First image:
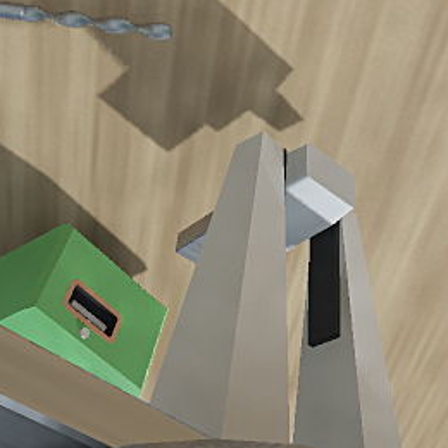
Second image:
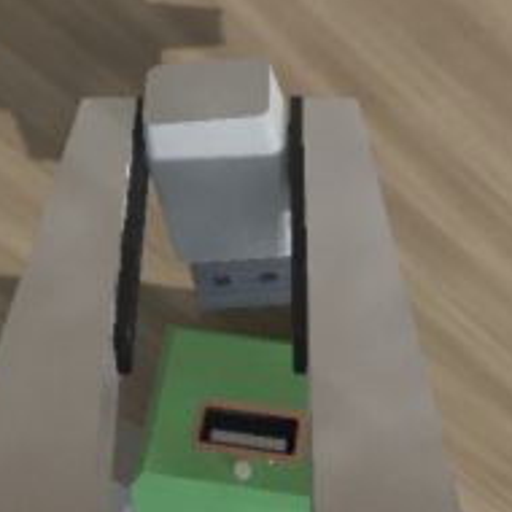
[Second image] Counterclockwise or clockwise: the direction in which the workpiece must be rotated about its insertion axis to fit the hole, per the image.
clockwise

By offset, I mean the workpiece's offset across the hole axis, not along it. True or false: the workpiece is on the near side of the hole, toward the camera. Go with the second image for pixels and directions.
False

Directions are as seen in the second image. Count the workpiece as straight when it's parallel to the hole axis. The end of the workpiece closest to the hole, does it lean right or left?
It leans right.

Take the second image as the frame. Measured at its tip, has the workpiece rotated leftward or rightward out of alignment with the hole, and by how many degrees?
Rightward, 7.0°

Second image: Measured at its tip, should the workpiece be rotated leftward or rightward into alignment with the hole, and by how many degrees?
Leftward, 7.0°

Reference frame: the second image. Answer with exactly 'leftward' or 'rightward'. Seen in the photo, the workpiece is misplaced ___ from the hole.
rightward

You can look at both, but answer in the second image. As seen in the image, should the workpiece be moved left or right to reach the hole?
Left

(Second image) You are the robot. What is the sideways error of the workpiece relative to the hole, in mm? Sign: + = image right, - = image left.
+1 mm
